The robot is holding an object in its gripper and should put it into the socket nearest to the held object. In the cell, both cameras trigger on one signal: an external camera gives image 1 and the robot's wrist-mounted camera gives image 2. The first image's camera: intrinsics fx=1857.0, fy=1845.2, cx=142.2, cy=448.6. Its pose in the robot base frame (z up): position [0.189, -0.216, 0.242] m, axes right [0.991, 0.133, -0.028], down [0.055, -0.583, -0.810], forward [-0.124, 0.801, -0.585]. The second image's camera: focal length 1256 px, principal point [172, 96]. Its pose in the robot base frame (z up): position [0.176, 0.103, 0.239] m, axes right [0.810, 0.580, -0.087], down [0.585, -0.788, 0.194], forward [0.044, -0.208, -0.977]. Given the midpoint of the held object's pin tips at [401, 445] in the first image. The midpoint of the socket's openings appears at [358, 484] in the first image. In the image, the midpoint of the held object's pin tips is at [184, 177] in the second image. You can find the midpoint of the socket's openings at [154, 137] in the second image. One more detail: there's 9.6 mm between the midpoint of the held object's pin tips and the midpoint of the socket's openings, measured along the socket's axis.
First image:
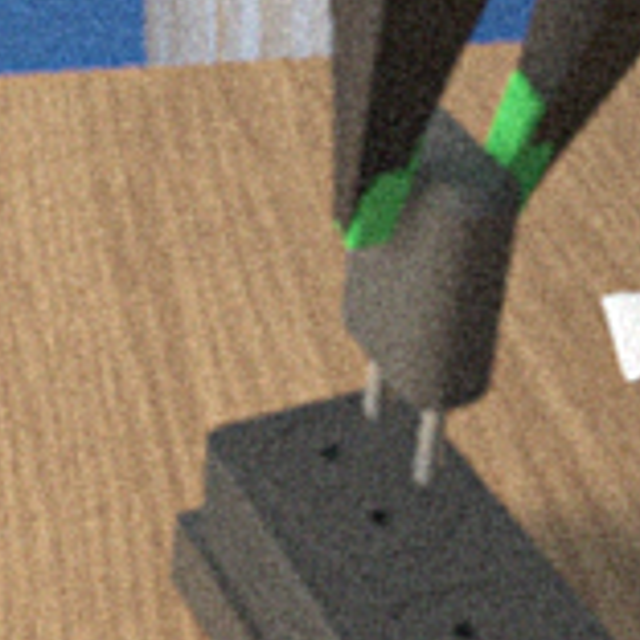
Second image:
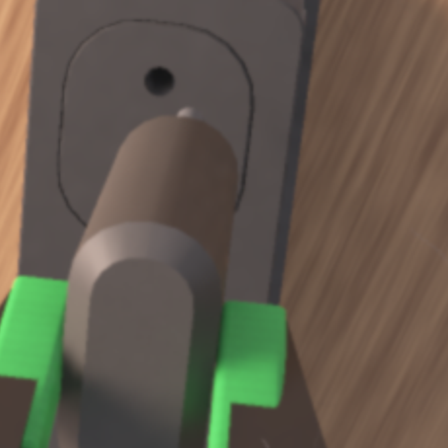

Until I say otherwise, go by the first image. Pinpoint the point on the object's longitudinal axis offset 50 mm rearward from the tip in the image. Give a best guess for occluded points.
[432, 209]

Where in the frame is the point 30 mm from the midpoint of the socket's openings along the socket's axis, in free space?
[373, 353]

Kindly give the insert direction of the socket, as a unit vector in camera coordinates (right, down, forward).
[-0.01, 0.75, 0.66]

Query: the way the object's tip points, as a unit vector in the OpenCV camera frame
[-0.01, 0.75, 0.66]

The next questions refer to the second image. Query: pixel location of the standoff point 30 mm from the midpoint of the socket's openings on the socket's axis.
[130, 205]

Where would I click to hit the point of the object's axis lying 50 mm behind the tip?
[147, 325]

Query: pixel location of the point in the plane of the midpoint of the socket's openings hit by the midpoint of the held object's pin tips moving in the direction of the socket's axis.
[189, 157]

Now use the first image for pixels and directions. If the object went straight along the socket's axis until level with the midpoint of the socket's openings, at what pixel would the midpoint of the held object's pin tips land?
[396, 485]

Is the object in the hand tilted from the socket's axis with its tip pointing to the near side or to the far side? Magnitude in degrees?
0.0 degrees

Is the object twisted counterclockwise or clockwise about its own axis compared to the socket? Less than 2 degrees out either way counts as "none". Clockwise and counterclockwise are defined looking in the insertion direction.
none

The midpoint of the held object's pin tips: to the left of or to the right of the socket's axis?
Right

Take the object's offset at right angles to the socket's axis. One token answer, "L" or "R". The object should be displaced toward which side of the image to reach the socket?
L

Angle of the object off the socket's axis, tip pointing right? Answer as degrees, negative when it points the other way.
0.0
